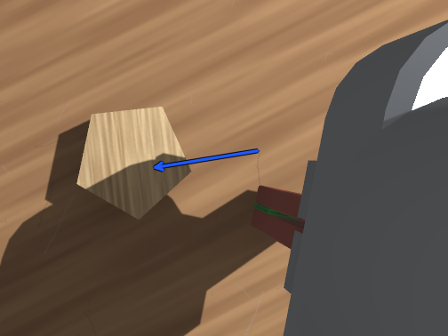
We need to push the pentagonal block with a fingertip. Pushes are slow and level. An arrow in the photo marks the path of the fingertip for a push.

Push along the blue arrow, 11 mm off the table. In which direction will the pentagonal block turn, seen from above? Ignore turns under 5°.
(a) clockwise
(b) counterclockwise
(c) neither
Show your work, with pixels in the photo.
The push goes from (257, 150) to (155, 167).
In the photo, it goes mostly left.
The center of mass is at (131, 158).
The push's line passes below the center of mass.
Pushing left, below the center of mass, turns it clockwise.
Answer: a
